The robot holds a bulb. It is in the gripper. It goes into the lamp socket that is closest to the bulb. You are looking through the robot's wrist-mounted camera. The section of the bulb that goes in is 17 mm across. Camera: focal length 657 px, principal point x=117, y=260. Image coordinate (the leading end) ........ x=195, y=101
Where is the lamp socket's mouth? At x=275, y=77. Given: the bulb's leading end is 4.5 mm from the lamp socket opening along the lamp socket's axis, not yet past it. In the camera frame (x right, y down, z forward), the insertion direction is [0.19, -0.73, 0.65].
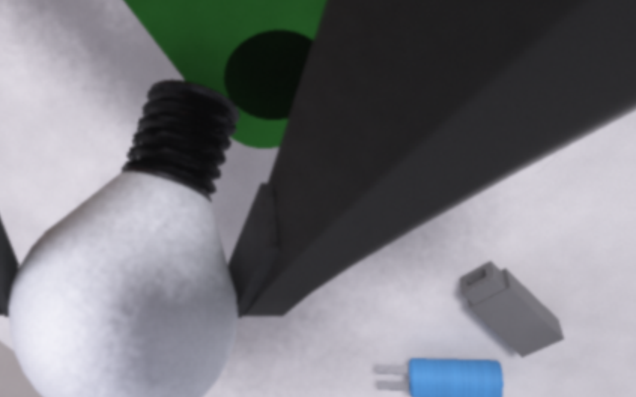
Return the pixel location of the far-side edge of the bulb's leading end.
x=200, y=119
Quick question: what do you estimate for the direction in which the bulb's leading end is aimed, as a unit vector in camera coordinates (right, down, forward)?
[0.32, -0.94, 0.11]
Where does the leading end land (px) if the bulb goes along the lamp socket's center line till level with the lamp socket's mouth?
x=198, y=86
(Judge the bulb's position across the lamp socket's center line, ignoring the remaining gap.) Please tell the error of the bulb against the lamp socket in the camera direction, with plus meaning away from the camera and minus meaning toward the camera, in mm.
+3 mm
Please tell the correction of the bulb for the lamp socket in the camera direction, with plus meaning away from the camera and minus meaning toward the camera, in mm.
-3 mm
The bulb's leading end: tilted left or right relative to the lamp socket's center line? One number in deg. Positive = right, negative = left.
10
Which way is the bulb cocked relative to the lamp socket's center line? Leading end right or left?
right
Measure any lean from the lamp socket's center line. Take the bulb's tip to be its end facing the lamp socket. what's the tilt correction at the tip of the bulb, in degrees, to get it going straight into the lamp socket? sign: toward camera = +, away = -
-33°
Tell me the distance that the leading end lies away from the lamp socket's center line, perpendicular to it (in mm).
13 mm
